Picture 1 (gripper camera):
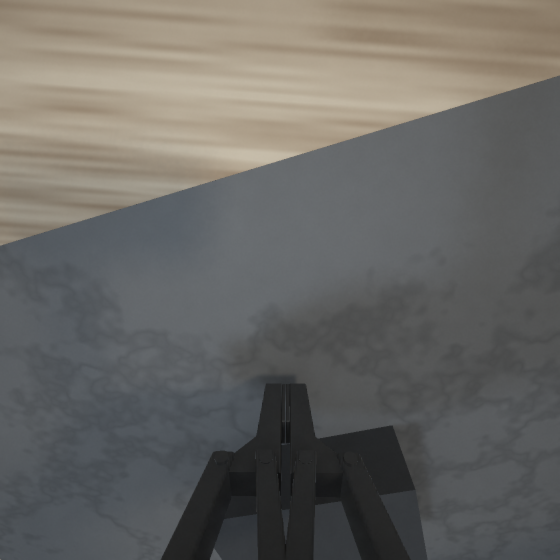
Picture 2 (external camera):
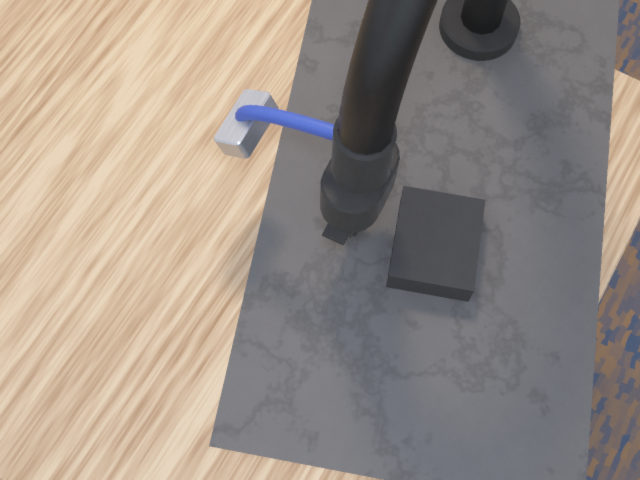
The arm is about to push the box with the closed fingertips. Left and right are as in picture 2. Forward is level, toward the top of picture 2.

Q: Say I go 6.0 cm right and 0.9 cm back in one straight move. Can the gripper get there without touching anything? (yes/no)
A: no
